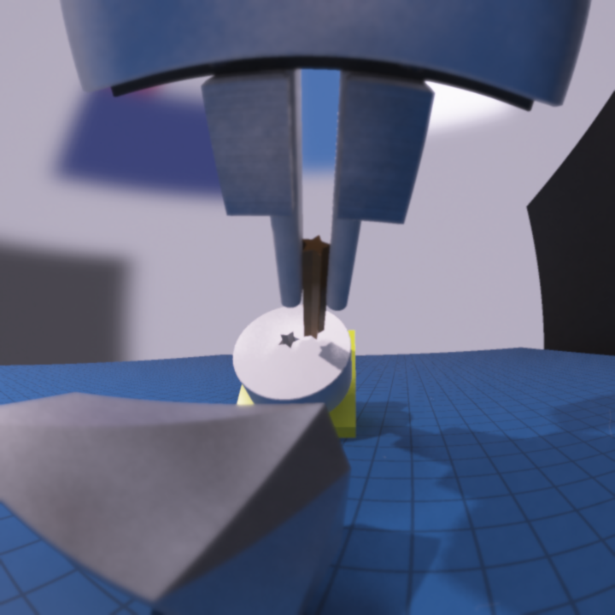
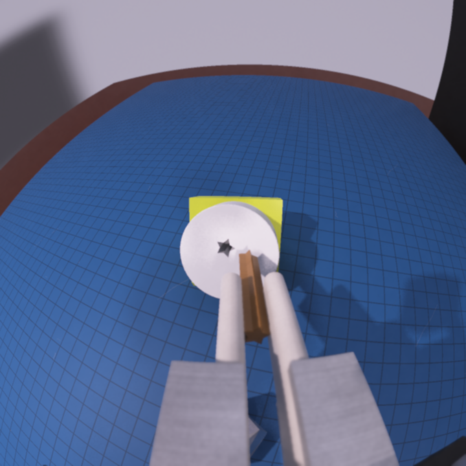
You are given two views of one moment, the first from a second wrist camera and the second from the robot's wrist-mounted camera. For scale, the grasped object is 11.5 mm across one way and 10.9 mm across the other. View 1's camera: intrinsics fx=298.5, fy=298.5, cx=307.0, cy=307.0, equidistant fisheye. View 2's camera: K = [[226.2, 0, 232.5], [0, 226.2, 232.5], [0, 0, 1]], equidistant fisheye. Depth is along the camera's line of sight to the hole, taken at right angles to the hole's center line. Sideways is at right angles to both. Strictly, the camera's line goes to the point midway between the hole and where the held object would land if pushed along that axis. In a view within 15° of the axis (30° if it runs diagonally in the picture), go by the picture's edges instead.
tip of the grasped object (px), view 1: [312, 331]
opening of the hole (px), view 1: [288, 339]
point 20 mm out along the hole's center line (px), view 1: [281, 314]
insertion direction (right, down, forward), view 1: [0.13, 0.72, 0.68]
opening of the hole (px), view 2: [225, 247]
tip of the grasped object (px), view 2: [247, 257]
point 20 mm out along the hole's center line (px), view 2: [218, 257]
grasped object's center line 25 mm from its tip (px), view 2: [250, 281]
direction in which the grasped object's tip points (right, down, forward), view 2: [0.00, -0.39, 0.92]
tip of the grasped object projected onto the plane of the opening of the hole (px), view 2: [248, 253]
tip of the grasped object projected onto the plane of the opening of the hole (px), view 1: [315, 342]
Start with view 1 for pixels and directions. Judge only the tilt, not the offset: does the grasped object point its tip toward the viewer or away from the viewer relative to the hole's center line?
away
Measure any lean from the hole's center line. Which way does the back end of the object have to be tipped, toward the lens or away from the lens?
Away from the lens
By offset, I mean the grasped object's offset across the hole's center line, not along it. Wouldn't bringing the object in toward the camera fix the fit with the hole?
No
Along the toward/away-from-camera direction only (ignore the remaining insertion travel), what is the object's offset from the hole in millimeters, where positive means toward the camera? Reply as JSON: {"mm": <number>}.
{"mm": 6.7}
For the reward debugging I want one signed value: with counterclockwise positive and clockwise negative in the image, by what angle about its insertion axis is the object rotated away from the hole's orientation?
6°
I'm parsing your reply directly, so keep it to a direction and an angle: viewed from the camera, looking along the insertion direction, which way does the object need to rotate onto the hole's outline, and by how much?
clockwise 6°
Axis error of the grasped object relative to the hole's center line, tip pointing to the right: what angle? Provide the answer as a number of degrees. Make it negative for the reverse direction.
-5
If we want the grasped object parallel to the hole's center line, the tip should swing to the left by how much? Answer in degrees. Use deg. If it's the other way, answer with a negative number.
-5
